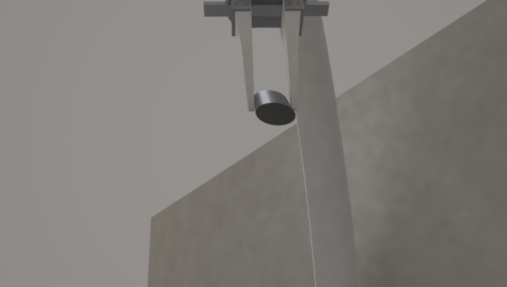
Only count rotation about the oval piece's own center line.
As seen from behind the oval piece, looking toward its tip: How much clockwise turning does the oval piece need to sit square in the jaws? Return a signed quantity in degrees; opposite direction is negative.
8
